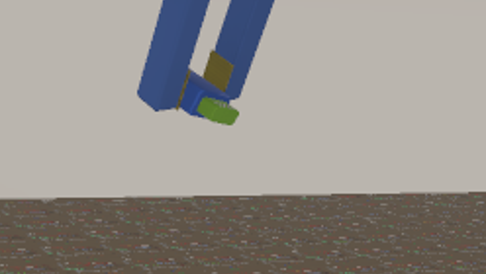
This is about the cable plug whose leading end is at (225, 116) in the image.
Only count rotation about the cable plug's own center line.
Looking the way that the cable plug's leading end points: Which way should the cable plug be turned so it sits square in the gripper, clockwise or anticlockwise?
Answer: clockwise
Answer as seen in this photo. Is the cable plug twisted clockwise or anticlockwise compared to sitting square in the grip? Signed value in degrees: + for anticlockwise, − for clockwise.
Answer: -17
